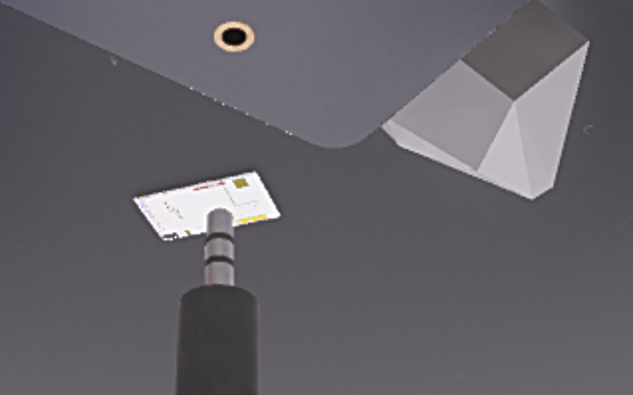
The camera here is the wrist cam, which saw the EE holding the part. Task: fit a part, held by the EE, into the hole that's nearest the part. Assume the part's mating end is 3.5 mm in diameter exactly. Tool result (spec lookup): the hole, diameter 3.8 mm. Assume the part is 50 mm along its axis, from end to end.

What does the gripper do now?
Move the part 1.6 mm to the right and 2.8 mm nearer to the camera. Then guide it straight in.

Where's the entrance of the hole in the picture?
[234, 36]

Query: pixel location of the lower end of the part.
[220, 213]

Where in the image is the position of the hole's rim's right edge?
[247, 36]

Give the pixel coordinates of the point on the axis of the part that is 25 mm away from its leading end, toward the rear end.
[217, 386]

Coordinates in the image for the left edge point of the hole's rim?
[220, 36]

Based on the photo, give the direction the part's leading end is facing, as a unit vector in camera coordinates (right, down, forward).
[0.00, -0.83, 0.56]

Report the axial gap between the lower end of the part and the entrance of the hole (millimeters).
29.0 mm

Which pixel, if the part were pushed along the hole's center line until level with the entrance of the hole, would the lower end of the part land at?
[222, 50]
